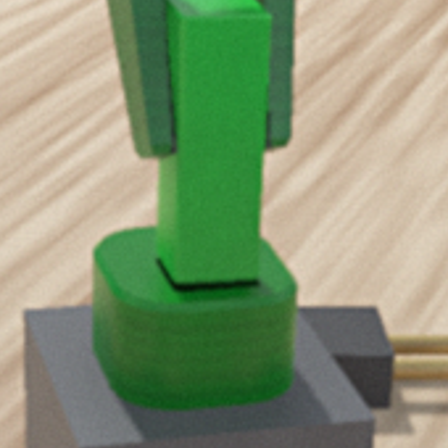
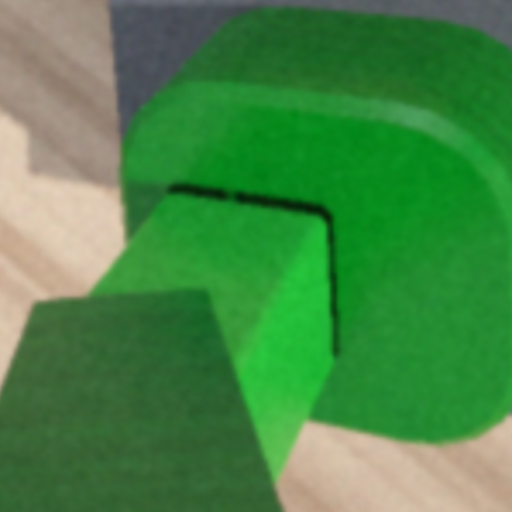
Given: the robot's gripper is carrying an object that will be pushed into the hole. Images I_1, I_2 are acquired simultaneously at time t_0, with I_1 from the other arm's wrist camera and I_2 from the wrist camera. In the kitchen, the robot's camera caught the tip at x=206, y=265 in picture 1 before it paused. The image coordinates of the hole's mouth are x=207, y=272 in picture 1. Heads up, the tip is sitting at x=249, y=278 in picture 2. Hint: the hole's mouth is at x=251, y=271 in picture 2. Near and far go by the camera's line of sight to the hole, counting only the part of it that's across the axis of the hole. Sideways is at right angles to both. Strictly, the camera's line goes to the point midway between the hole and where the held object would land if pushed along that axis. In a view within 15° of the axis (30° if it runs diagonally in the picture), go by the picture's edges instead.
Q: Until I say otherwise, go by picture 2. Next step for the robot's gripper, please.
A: It's lined up and straight, so guide it straight in.

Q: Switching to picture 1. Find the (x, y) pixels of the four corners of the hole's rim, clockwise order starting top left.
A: x=153, y=257, x=238, y=252, x=263, y=287, x=174, y=293

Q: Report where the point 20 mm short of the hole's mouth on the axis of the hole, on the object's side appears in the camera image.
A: x=211, y=160

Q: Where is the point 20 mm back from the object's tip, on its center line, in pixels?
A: x=210, y=153

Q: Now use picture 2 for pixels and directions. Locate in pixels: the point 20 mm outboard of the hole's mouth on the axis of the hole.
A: x=158, y=417

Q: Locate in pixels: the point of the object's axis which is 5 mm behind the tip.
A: x=228, y=310

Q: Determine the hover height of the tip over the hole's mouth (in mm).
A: 1

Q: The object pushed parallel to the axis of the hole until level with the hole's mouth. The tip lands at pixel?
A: x=253, y=270

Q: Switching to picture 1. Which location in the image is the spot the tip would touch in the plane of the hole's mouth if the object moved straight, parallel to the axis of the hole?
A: x=206, y=271
